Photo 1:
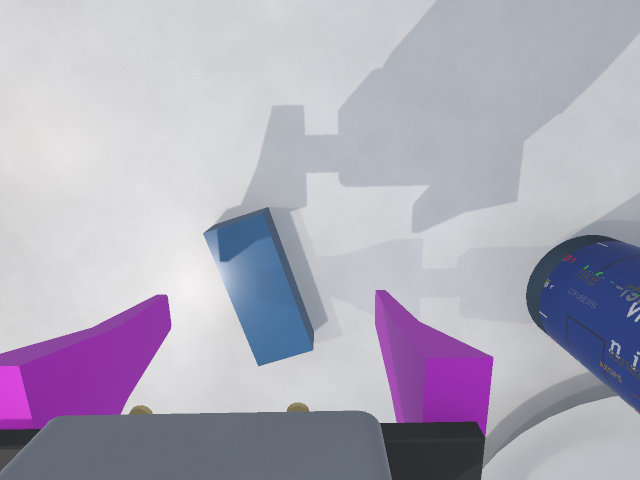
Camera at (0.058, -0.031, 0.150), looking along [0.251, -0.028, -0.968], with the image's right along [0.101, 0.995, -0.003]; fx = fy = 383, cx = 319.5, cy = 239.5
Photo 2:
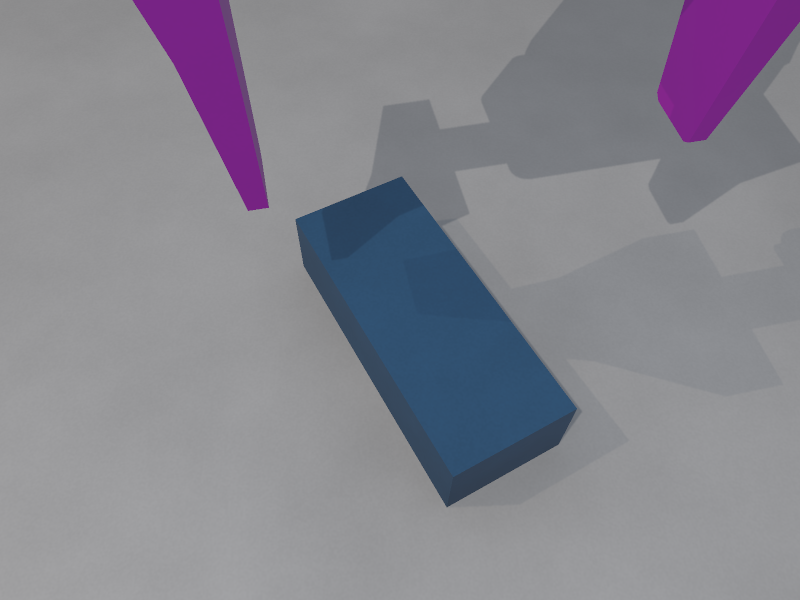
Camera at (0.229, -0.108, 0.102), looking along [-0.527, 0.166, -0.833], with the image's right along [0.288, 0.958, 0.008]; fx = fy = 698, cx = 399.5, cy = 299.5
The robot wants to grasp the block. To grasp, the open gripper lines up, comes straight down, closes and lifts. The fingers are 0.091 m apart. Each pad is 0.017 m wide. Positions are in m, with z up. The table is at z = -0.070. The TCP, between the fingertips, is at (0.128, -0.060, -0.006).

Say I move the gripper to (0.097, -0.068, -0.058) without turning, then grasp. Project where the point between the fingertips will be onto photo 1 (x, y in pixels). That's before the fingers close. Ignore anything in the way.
(261, 219)

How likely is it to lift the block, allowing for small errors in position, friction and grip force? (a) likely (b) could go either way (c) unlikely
a
